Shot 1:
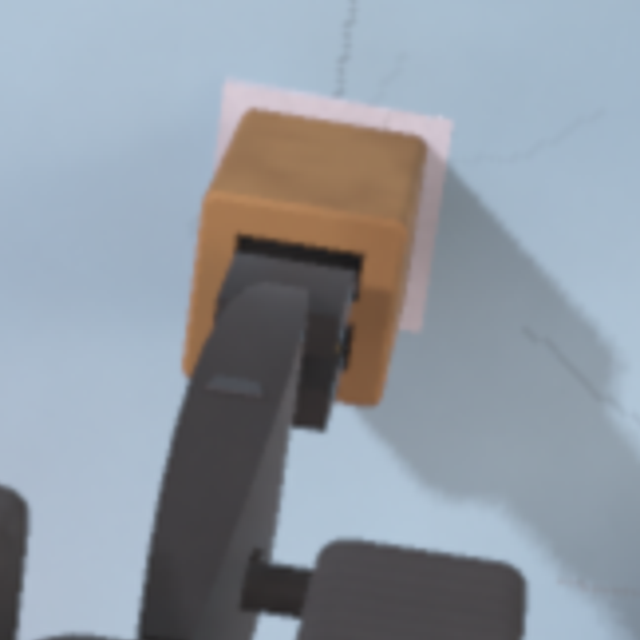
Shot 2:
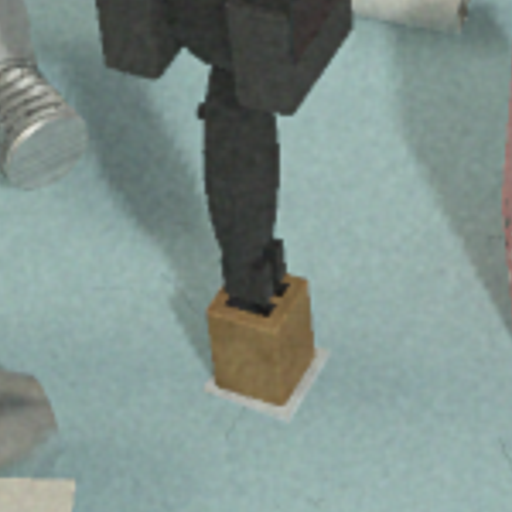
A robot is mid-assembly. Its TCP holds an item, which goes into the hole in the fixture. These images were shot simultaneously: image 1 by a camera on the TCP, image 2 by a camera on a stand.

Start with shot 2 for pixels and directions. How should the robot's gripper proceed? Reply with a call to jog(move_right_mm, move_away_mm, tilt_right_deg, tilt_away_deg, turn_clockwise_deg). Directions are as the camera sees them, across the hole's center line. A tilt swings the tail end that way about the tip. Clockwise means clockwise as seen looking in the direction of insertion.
jog(0.0, 0.0, 0, 0, 0)
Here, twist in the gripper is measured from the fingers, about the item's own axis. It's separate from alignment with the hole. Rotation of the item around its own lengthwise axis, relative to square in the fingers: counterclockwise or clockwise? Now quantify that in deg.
0.0°
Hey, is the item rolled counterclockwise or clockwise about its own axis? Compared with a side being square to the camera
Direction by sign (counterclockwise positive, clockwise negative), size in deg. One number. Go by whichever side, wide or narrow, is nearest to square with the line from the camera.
-31.2
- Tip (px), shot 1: [288, 316]
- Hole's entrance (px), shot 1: [292, 303]
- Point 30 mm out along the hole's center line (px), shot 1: [225, 503]
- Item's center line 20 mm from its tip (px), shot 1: [244, 445]
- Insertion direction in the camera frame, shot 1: [-0.01, -0.33, 0.94]
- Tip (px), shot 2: [256, 284]
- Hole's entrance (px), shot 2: [257, 294]
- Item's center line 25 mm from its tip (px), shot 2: [243, 174]
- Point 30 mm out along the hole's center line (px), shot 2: [241, 161]
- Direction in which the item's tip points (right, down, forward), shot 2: [0.03, 0.78, 0.63]
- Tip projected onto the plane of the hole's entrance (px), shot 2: [257, 294]
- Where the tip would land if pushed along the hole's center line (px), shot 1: [292, 303]
